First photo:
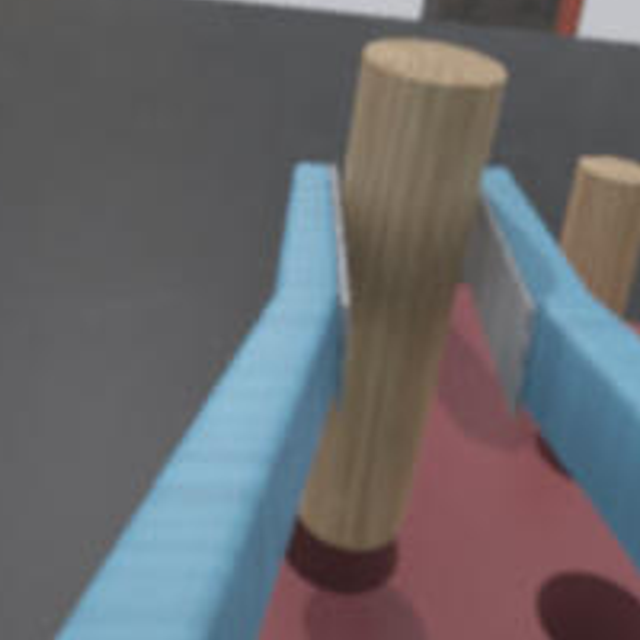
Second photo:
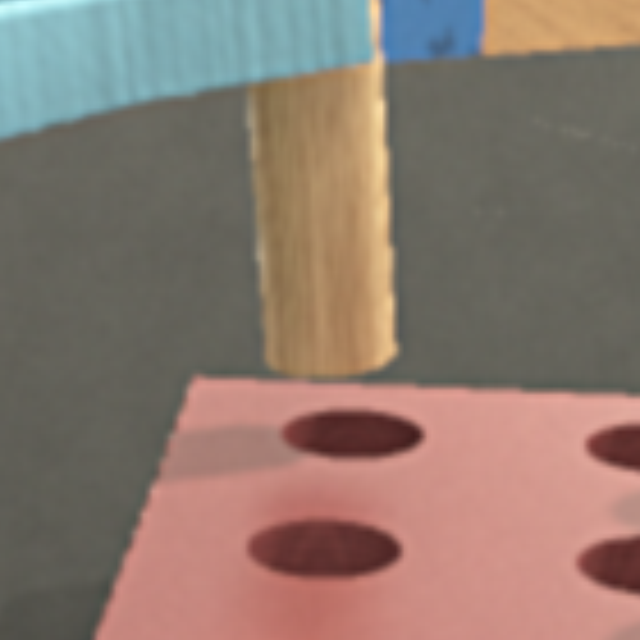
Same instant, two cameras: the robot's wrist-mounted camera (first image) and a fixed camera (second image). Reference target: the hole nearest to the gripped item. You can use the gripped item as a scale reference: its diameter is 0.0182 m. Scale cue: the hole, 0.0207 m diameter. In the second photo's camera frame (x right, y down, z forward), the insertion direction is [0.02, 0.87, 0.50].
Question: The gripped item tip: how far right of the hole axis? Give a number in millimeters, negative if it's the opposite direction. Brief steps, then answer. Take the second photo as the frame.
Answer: Tip at (330, 355), hole at (352, 433)
Gap along the axis ≈ 12.0 mm
Pushed straight in, it lands at (327, 435)
Its miss has a component of 24.5 px left
Scale that way ≈ 7.0 px/mm
Offset = 24.5 / 7.0 = 3.5 mm
Answer: -3.5
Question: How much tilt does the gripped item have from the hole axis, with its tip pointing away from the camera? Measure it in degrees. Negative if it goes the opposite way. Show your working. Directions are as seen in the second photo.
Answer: If it were straight, the gripped item would be seen about 71° from end-on
It's seen about 70° from end-on
Its upper end leans 71 - 70 = 1° closer to the camera, so its tip points farther from the camera
Answer: 1
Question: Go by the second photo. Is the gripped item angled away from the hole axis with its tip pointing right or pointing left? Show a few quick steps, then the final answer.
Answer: Tip at (330, 355)
30 mm back along its center line: (318, 146)
If it were straight, that would be at (337, 144)
The difference has a component of 19.4 px left
At about 7.34 px/mm, that's 19.4 / 7.34 = 2.6 mm
Its upper end leans asin(2.6 / 30) = 5° that way, so its tip points right
Answer: right
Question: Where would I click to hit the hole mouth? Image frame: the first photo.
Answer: (339, 543)
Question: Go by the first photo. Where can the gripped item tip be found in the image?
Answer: (350, 501)
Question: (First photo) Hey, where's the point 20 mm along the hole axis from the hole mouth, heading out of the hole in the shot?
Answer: (355, 444)
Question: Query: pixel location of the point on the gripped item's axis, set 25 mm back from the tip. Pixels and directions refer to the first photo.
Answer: (374, 376)
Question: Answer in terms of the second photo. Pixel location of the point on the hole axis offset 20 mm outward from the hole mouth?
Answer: (357, 298)
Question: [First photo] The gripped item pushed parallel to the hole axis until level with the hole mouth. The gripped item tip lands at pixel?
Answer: (340, 560)
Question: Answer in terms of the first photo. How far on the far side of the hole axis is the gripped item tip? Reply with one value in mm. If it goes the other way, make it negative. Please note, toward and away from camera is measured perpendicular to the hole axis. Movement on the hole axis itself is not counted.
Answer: -3.5
